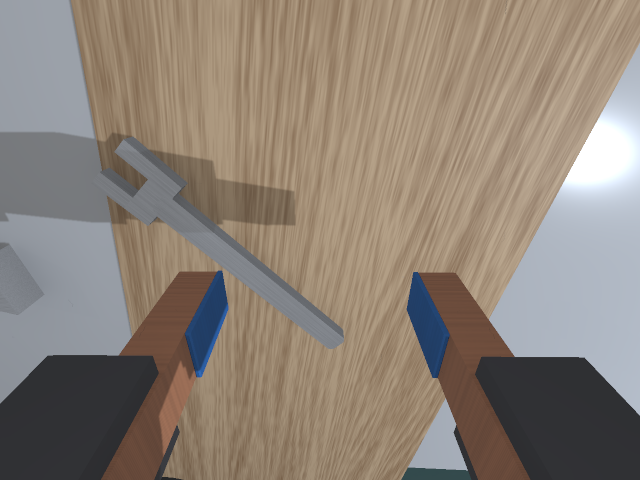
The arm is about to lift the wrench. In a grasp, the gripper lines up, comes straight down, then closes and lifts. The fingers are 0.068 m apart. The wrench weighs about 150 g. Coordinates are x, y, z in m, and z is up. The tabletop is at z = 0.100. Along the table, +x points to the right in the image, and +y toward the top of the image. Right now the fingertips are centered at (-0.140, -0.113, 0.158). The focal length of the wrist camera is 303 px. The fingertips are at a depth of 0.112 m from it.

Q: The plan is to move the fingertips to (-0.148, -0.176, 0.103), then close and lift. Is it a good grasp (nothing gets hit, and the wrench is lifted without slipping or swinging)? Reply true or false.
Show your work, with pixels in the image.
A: Open fingertips: (250, 317) and (359, 317)
Their height above the table: 0.003 m
Way in: clear.
The fingers overlap it by 0.005 m from their tips.
Width at the pads: 0.032 m
Once gripped, the pads press on it head-on.
Weight: about 150 g
Center of mass: (232, 256), 0.061 m horizontally from the middle of where it's gripped
The pads can hold that.
Answer: true

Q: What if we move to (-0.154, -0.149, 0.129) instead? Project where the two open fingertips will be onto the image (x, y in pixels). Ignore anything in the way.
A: (223, 312) and (356, 313)

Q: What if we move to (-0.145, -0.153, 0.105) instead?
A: (252, 290) and (367, 290)
